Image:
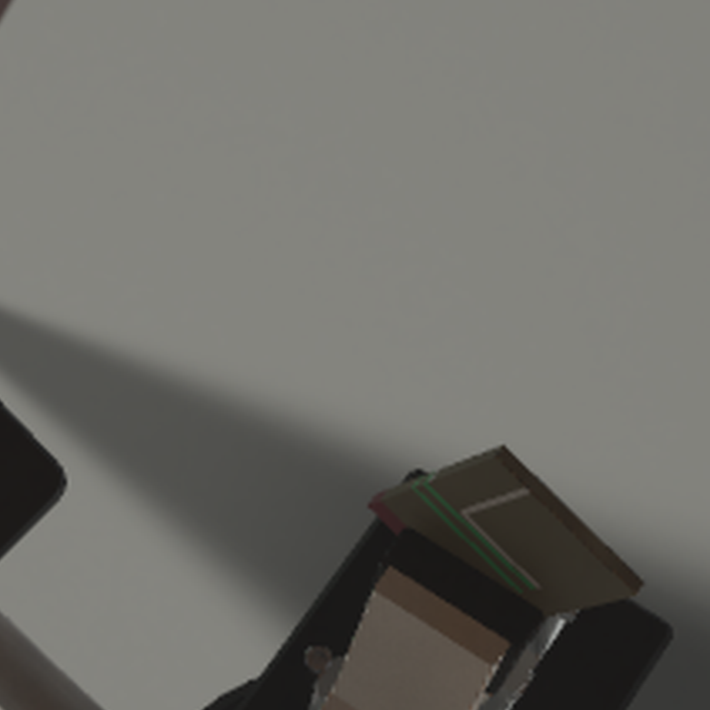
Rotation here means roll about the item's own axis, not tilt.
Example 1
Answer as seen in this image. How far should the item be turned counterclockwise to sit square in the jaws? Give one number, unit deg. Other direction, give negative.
1
